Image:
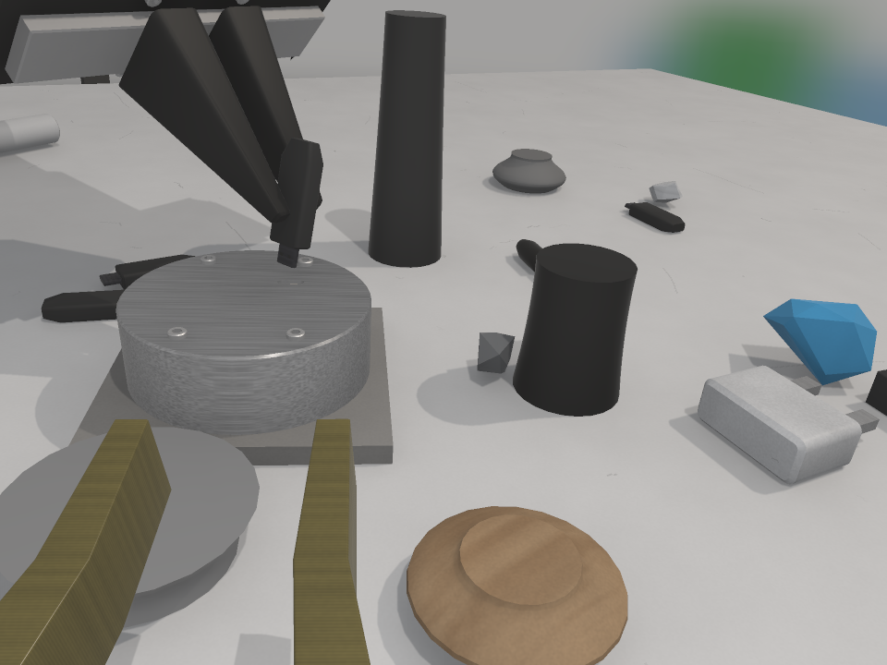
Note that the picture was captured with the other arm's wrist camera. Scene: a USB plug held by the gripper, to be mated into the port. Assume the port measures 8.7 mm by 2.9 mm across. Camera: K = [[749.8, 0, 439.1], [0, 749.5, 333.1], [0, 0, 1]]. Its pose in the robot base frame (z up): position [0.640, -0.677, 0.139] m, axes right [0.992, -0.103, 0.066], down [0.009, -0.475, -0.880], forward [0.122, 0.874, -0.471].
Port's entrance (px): (290, 281)
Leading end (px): (286, 264)
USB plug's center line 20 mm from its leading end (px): (295, 205)
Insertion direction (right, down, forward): [-0.07, 0.88, 0.47]
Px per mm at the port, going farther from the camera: 1.2
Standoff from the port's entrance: 5.8 mm
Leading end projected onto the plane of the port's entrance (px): (287, 280)
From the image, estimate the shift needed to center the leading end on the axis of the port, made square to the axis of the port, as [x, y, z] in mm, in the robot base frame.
[1.3, -1.0, 0.0]
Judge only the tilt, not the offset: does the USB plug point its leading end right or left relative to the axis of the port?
Left
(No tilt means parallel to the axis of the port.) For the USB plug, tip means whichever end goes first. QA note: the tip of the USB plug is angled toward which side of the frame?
Left
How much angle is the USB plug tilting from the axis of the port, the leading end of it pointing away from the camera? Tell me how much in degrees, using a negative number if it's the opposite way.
-9.9
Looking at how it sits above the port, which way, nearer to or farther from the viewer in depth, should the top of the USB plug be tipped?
Toward the viewer
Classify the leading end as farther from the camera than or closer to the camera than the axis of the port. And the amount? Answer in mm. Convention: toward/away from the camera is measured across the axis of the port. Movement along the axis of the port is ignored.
1.1 mm farther
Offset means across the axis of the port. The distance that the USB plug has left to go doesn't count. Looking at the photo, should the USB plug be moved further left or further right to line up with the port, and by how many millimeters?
Further right, 1.2 mm
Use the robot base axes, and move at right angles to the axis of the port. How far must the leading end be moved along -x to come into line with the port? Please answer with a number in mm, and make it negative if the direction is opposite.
-1.3
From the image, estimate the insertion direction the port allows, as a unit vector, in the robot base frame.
[0.00, 0.00, -1.00]
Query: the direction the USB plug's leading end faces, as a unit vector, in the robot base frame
[-0.16, -0.18, -0.97]
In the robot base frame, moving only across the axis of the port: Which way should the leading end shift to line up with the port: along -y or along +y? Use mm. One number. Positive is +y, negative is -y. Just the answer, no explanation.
-1.0
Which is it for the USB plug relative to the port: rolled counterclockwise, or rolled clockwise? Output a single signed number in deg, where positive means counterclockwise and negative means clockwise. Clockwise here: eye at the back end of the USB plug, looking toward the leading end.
-42.6
